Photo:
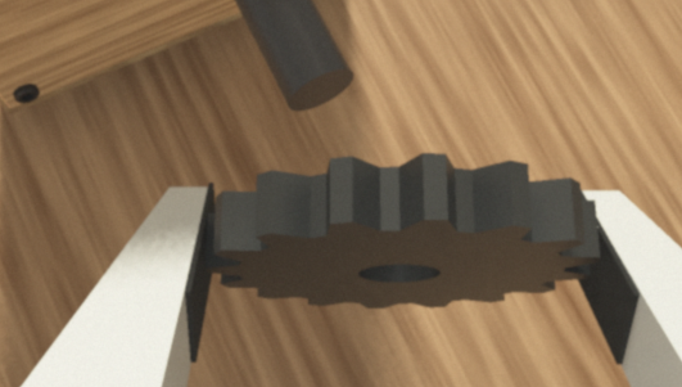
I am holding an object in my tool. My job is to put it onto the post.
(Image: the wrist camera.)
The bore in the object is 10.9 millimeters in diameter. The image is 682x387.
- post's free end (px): (321, 90)
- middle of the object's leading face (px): (398, 220)
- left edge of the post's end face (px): (289, 107)
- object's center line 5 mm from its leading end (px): (398, 256)
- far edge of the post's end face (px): (327, 101)
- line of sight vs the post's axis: 69°
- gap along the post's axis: 23 mm
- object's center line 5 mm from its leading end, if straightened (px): (415, 252)
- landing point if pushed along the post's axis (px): (322, 76)
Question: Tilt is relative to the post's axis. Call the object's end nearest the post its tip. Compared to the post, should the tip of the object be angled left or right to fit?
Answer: Left.
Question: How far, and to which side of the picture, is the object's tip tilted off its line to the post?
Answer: 25° to the right
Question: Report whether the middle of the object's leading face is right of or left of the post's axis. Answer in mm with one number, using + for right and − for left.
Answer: 1
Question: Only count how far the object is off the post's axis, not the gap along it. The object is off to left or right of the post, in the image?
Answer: Right
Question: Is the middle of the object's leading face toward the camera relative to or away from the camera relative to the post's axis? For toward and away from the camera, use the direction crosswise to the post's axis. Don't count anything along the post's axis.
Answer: toward
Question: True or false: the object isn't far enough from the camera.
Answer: True
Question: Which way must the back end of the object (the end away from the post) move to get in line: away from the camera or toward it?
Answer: Away from the camera
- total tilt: 26°
